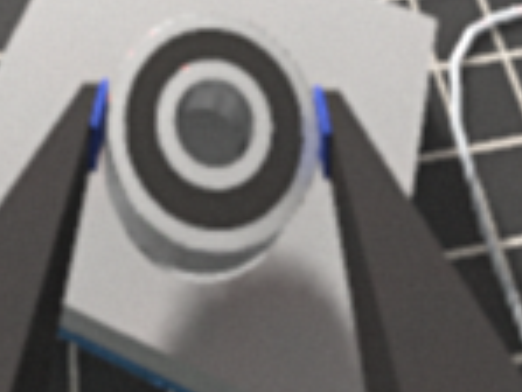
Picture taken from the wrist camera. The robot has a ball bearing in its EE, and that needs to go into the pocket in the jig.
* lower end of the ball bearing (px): (203, 150)
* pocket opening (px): (203, 166)
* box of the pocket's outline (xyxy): [110, 67, 295, 281]
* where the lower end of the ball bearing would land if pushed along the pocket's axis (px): (198, 180)

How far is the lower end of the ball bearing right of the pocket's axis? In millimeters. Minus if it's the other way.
-0.6

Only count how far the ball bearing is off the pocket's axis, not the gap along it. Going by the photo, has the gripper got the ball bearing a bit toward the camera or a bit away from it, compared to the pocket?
A bit toward the camera, 2.7 mm.

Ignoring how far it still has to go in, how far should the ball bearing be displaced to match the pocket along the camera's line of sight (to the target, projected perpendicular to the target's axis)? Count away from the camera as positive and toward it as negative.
+2.7 mm
